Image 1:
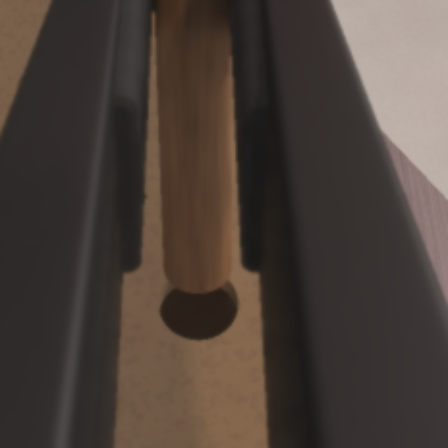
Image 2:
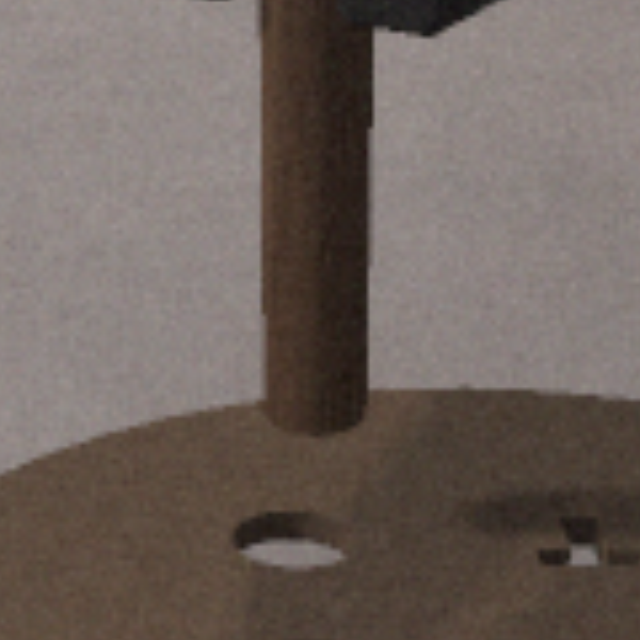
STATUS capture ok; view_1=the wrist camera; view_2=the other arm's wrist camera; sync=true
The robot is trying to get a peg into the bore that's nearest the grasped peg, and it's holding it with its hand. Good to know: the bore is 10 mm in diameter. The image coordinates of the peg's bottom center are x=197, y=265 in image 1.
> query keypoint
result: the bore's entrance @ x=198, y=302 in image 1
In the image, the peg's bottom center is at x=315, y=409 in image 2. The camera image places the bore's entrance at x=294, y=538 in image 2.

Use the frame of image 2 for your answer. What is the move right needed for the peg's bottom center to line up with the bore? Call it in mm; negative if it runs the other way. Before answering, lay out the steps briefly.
Bottom at x=315, y=409, bore at x=294, y=538
Gap along the axis ≈ 10.3 mm
Pushed straight in, it lands at x=309, y=526
Its miss has a component of 14.9 px right
Scale that way ≈ 12.44 px/mm
Offset = 14.9 / 12.44 = 1.2 mm
Answer: -1.2
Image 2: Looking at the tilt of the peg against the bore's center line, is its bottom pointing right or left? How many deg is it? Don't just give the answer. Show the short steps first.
Bottom at x=315, y=409
30 mm back along its center line: x=316, y=46
If it were straight, that would be at x=333, y=30
The difference has a component of 15.4 px left
At about 13.86 px/mm, that's 15.4 / 13.86 = 1.1 mm
Its rear end leans asin(1.1 / 30) = 2° that way, so its bottom points right
Answer: Right, 2°
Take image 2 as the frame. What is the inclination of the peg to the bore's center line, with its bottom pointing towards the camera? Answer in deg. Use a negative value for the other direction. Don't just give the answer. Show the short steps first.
If it were straight, the peg would be seen about 66° from end-on
It's seen about 59° from end-on
Its rear end leans 66 - 59 = 7° closer to the camera, so its bottom points farther from the camera
Answer: -7
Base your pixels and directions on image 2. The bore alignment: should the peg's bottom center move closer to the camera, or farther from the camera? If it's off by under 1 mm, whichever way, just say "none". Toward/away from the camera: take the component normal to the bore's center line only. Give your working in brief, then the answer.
Image 2: bottom at x=315, y=409, bore at x=294, y=538
Image 1: bottom at x=197, y=265, bore at x=198, y=302
Let g be the gap along the axis, d the offset away from image 2's camera, and s the offset to the right in image 2
s ≈ 1.2 mm
In image 2 it looks 10.2 mm out along the axis: 0.89 g + 0.45 d = 10.2
In image 1 it looks 3.9 mm out along the axis: 0.58 g - 0.73 d - 0.36 s = 3.9
Solving: g = 10.3 mm, d = 2.3 mm
Answer: Closer
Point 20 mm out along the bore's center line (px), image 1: x=198, y=189
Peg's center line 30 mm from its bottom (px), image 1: x=193, y=50
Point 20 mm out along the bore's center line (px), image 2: x=304, y=303
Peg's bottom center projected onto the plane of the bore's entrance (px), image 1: x=197, y=321
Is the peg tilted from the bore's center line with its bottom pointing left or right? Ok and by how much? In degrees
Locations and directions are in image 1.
Right, 1°
